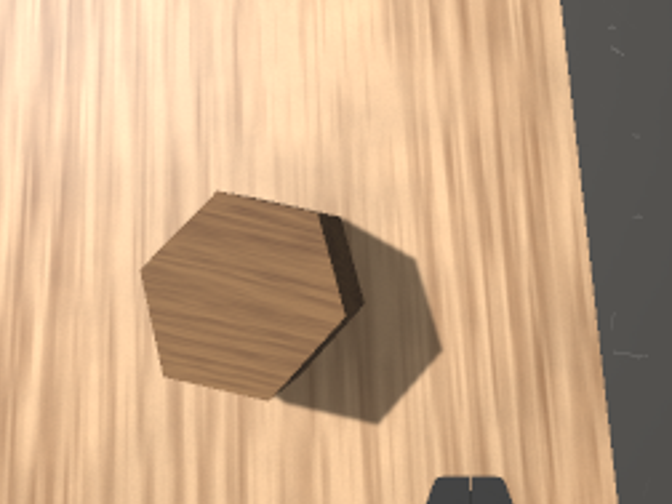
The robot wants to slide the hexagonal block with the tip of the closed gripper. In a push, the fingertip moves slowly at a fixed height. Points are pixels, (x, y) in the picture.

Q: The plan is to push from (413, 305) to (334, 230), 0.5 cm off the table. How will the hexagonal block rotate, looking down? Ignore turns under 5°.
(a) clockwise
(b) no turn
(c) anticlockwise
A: c
